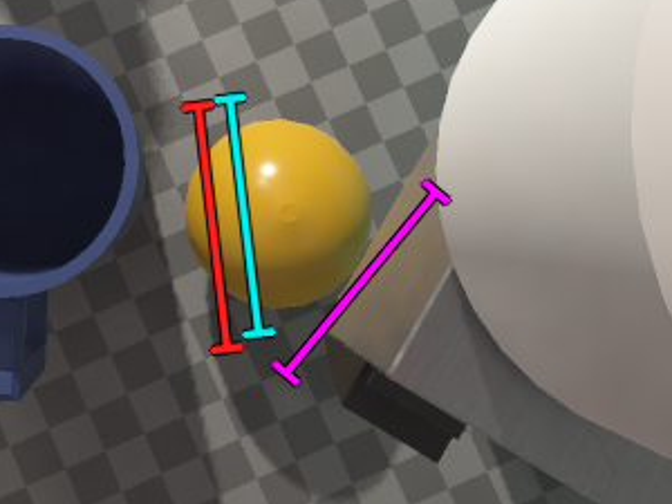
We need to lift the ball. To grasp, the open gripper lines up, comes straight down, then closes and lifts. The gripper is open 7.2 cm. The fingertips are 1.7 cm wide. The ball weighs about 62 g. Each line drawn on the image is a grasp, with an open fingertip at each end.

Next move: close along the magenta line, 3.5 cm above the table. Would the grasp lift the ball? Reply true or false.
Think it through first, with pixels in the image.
Open fingertips: (286, 373) and (436, 192)
Way in: clear.
The fingers overlap it by 1.1 cm from their tips.
They meet a corner or a slope.
That's too steep for friction to hold.
Answer: false
